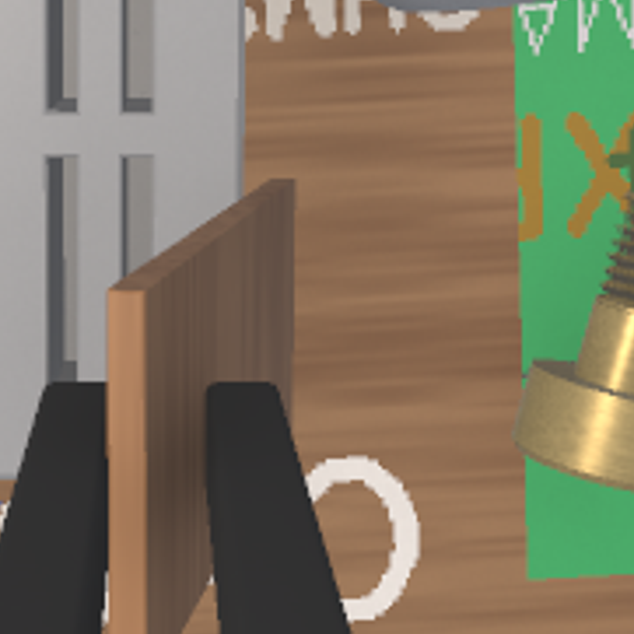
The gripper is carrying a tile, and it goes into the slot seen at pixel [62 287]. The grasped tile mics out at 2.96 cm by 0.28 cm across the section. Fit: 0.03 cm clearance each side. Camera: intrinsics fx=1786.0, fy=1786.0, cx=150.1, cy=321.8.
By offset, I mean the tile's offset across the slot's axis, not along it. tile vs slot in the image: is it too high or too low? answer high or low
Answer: low

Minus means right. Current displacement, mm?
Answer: -25.4 mm

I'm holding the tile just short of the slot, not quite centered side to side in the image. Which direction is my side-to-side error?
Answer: Rightward.

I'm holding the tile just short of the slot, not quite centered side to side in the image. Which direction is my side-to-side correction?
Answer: Leftward.

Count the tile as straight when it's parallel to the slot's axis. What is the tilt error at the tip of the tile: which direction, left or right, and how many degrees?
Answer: Right, 11°

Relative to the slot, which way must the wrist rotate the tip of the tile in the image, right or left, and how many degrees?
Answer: Left, 11 degrees
